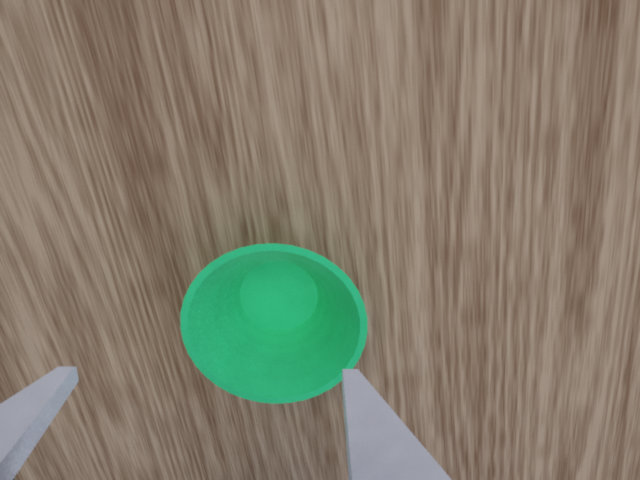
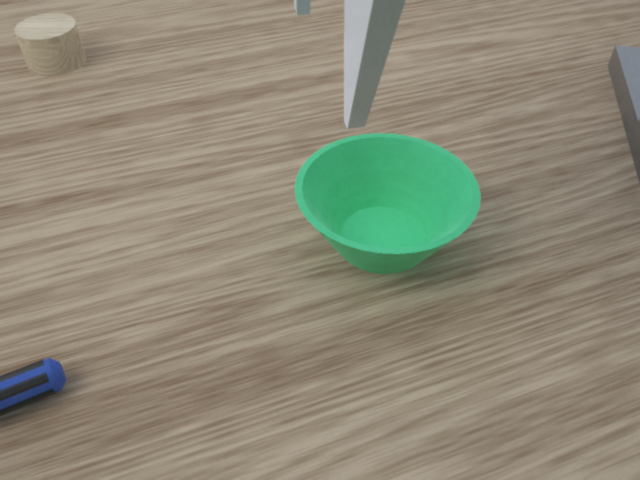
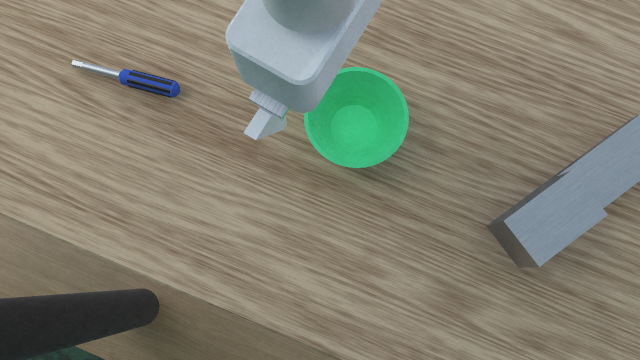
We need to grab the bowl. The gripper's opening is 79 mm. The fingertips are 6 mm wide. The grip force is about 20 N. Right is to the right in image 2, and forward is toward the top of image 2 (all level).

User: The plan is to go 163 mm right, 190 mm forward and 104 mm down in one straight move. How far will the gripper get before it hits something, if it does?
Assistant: All the way
